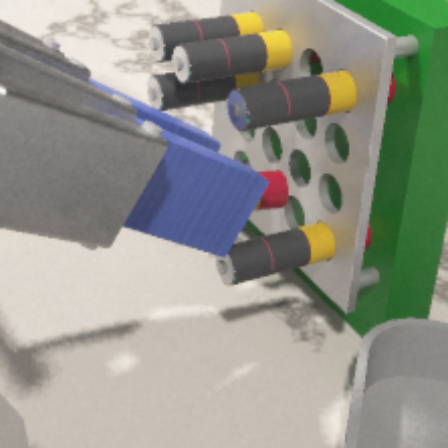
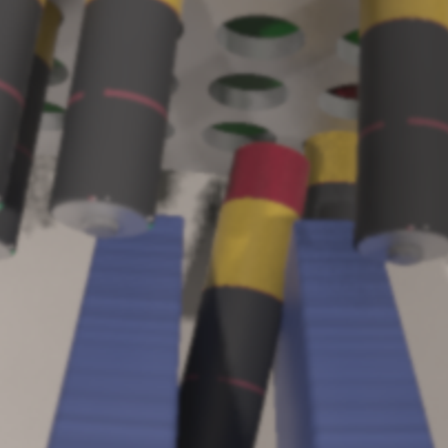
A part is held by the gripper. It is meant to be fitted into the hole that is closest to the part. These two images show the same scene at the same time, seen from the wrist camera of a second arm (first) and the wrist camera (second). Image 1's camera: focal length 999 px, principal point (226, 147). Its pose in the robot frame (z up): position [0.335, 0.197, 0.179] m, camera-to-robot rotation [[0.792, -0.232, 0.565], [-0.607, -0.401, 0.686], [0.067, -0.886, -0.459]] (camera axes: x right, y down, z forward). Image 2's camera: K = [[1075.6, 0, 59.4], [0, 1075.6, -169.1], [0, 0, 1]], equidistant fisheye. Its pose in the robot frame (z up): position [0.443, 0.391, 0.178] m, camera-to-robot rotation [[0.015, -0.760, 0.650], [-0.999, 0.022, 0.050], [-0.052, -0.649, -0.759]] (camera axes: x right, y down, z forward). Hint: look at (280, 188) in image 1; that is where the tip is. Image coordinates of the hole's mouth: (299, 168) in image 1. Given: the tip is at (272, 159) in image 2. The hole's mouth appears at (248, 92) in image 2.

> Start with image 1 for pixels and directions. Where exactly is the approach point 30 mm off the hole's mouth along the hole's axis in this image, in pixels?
(204, 188)
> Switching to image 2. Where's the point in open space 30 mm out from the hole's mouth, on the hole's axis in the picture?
(228, 306)
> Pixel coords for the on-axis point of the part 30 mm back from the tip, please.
(227, 371)
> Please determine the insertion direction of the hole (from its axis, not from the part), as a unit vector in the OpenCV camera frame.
[0.16, -0.75, 0.64]
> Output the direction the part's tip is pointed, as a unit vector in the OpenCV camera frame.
[0.27, -0.70, 0.66]
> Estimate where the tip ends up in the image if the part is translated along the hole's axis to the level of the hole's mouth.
(276, 103)
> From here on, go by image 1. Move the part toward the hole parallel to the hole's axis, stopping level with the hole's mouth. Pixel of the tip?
(306, 183)
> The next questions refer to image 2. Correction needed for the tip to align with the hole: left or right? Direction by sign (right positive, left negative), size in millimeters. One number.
-3.8
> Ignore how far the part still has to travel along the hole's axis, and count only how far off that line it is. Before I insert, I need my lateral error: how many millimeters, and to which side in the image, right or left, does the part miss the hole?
3.8 mm, right
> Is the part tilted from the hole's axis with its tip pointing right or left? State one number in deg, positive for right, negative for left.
6
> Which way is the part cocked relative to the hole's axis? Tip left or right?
right
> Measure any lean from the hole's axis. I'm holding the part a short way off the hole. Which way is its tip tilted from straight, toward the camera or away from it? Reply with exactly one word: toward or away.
away
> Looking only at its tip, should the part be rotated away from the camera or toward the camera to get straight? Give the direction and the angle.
Toward the camera, 4°
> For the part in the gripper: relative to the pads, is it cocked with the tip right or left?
right
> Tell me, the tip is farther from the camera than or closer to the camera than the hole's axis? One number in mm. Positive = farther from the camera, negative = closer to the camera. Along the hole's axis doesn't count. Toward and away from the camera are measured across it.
2.8
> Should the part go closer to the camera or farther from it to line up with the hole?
Closer
